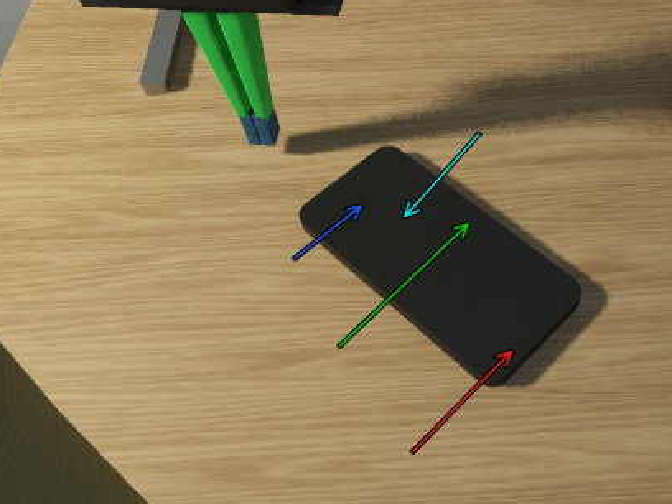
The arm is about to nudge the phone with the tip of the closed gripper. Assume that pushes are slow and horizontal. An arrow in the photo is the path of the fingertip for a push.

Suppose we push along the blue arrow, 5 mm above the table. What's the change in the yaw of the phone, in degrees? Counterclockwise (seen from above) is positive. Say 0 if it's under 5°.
-22
